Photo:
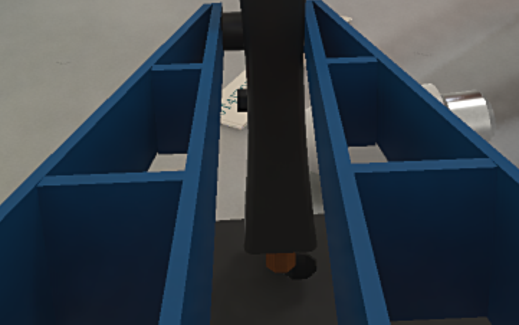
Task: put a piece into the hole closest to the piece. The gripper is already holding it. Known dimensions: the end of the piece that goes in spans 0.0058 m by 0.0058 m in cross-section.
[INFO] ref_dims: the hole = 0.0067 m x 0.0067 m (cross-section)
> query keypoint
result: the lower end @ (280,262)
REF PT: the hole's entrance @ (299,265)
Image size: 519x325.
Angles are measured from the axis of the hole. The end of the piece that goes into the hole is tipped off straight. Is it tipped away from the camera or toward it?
toward

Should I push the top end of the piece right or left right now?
Left

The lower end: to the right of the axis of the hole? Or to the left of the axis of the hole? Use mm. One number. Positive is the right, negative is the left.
-3.7

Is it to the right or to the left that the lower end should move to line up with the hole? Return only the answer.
right

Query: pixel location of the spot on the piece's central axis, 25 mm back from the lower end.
(277,156)

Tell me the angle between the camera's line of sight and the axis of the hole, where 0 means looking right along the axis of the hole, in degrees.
46.9°

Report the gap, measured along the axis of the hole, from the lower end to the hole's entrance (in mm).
1.1 mm

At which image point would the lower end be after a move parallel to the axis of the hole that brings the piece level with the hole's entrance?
(280,267)
